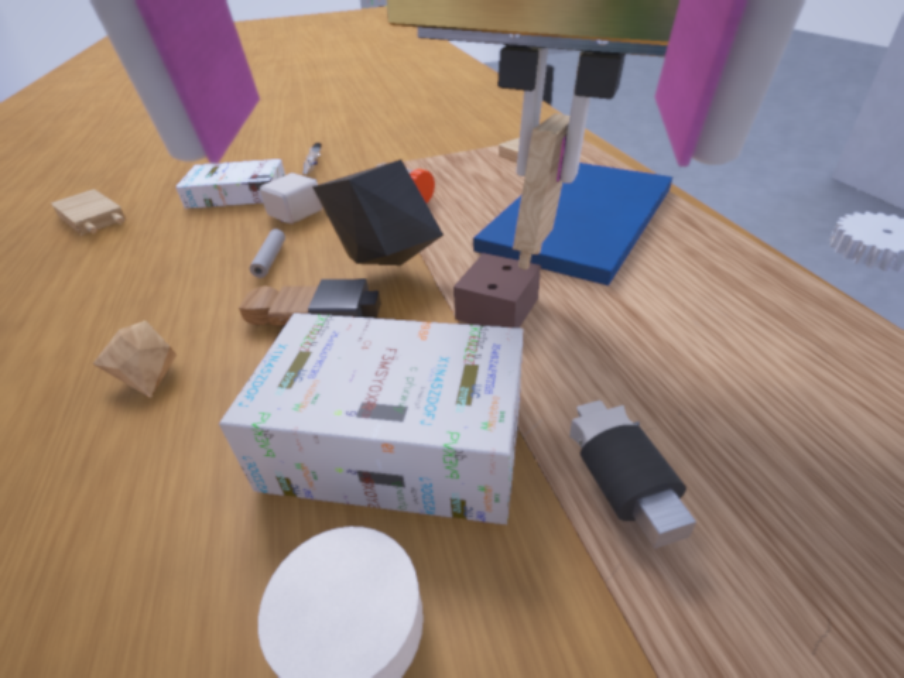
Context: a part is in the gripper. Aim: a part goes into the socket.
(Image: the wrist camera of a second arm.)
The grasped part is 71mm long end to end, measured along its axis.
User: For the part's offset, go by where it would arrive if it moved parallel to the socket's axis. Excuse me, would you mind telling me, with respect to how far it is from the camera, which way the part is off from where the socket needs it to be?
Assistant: Too far from the camera
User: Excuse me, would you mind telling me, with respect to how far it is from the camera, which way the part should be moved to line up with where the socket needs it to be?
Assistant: Nearer the camera
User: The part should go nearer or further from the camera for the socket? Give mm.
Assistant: Nearer, 6 mm.
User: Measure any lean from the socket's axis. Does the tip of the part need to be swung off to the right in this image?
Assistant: Yes.
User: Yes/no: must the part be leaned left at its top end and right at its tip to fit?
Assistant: yes
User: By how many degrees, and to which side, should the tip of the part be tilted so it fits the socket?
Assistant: 7.2° to the right
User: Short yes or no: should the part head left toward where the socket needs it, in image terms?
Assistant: Yes
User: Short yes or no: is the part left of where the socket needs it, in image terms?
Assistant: No
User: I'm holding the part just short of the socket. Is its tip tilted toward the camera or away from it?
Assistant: Toward the camera.
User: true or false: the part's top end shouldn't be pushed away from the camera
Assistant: true
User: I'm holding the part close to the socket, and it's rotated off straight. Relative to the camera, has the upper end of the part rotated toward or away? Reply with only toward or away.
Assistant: away
